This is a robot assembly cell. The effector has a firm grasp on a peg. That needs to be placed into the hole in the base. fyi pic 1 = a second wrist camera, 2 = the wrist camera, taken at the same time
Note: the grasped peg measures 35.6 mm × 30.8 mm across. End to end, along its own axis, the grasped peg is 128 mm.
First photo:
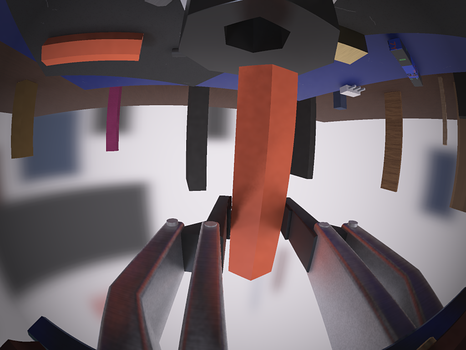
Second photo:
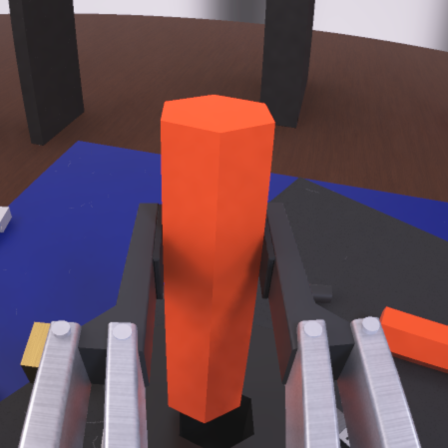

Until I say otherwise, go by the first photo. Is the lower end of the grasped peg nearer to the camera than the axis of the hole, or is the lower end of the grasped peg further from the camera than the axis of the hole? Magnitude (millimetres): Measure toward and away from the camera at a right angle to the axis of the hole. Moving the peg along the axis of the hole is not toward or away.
4.2 mm further
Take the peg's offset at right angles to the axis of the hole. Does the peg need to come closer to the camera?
Yes.
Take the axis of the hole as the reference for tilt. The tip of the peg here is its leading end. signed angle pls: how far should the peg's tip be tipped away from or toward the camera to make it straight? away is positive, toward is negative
+7°
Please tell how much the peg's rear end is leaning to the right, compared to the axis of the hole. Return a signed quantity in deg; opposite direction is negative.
-2
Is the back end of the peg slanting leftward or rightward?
It slants leftward.
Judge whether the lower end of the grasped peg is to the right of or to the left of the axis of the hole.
Right
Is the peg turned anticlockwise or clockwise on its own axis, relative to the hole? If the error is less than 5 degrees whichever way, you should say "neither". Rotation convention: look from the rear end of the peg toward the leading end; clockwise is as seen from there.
neither
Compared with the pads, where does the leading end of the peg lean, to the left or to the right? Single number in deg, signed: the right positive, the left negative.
+1
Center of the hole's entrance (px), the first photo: (256, 37)
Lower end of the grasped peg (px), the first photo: (266, 73)
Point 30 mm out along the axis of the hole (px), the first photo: (255, 83)
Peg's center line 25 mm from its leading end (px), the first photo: (264, 116)
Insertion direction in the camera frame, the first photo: [0.04, -0.99, -0.16]
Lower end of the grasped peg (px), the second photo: (203, 390)
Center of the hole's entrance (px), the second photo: (216, 417)
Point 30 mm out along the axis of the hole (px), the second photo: (219, 388)
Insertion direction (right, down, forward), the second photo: [0.00, 0.85, 0.52]
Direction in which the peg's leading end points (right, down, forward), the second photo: [-0.02, 0.91, 0.41]
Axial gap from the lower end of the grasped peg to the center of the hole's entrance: 22.0 mm
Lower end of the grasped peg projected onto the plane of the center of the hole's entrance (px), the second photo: (203, 411)
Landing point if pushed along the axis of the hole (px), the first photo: (266, 41)
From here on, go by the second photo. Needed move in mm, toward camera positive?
2.9 mm
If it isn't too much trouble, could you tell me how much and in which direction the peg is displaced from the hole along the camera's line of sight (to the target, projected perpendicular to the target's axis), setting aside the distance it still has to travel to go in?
2.9 mm away from the camera
